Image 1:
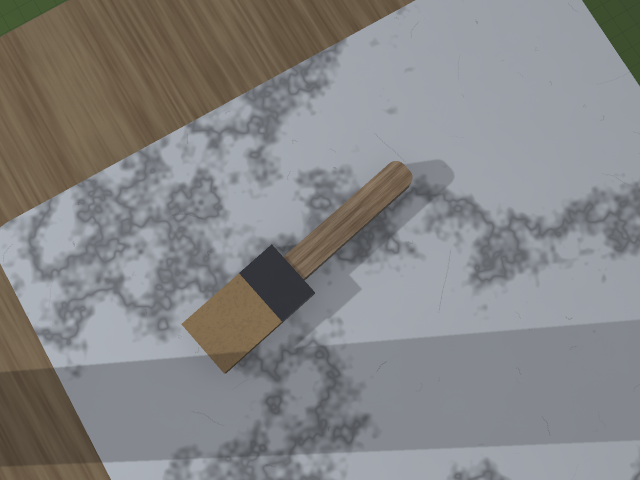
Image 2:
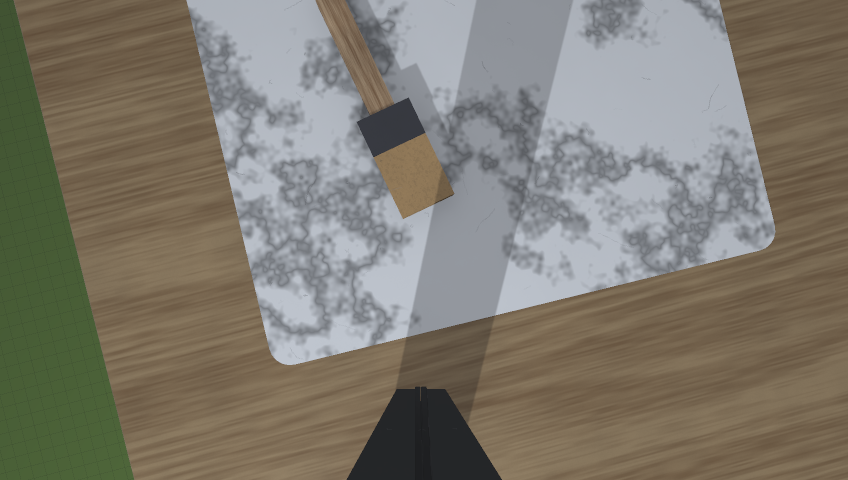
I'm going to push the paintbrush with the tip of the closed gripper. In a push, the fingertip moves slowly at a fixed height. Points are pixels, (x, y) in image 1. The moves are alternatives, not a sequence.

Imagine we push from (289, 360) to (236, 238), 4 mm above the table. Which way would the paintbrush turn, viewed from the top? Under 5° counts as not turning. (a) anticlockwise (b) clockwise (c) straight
b

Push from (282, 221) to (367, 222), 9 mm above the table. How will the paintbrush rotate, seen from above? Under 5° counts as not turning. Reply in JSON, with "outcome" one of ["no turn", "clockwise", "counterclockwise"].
{"outcome": "clockwise"}

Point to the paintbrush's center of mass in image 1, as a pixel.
(291, 271)

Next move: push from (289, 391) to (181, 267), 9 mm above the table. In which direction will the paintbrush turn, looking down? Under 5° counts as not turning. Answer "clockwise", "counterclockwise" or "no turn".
clockwise

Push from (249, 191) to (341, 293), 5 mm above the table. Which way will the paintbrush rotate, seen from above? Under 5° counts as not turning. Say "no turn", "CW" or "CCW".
CW

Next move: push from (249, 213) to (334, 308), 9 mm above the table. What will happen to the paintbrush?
It slides, and turns clockwise by about 25° (seen from above).

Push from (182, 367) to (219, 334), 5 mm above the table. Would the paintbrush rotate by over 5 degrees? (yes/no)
no

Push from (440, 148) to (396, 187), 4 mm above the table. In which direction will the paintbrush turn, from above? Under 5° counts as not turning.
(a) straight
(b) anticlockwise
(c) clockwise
a

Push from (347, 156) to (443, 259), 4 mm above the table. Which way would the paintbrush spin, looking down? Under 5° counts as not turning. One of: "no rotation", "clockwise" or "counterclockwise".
clockwise

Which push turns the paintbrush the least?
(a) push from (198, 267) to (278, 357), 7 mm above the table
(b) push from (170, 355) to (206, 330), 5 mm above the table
(b)
